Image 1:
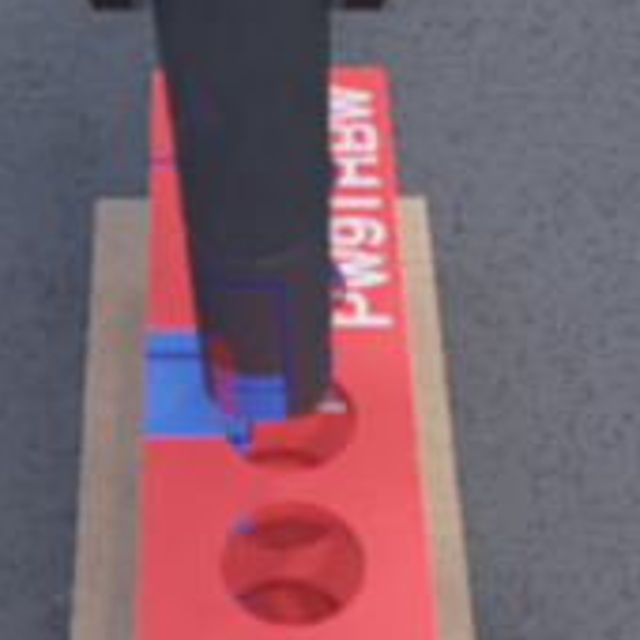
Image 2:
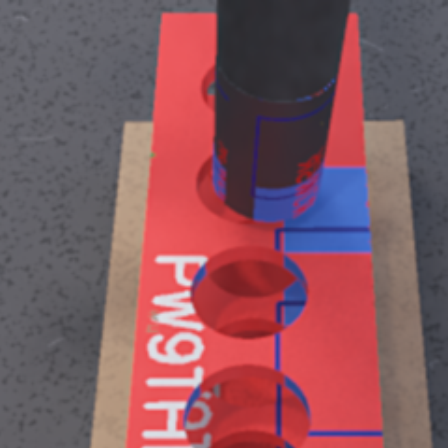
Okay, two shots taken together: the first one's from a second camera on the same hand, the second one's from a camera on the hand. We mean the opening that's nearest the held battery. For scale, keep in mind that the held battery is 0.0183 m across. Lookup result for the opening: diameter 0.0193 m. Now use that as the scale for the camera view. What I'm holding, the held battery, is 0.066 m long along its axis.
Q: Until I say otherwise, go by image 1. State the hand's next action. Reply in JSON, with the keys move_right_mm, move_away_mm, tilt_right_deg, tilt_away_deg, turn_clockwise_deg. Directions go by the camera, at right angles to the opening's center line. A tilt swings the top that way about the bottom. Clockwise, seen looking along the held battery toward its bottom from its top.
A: {"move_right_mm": 3.1, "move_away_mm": -3.5, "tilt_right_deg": 5, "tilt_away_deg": -4, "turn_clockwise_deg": 0}
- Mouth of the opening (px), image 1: (287, 416)
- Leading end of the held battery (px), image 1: (268, 374)
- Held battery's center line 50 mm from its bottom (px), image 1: (243, 34)
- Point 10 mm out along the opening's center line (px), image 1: (291, 369)
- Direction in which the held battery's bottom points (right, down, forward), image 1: [0.08, 0.53, 0.84]
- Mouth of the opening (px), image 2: (251, 182)
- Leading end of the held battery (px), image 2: (266, 179)
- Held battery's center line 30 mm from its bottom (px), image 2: (279, 42)
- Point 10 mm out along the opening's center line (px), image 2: (249, 139)
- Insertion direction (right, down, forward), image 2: [0.00, 0.51, 0.86]
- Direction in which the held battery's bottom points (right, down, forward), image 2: [-0.08, 0.44, 0.89]
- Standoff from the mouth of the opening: 4.5 mm
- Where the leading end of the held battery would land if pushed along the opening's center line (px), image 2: (267, 198)
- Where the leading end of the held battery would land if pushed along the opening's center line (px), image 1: (267, 395)

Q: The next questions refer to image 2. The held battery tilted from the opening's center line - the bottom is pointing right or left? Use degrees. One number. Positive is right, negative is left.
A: -4
